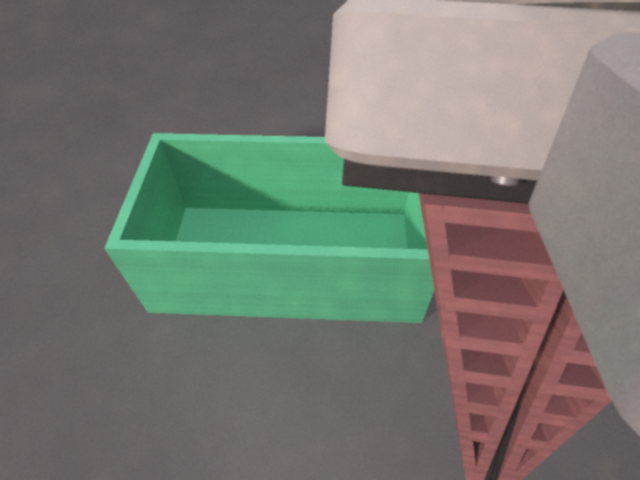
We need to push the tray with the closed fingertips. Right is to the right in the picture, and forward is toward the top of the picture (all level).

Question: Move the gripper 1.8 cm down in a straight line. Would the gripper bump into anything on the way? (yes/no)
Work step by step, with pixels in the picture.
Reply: Path of the gripper's tip: (485, 467) to (468, 478)
Height above the table: 3.1 cm to 1.3 cm
Nothing is in the way.
Answer: no
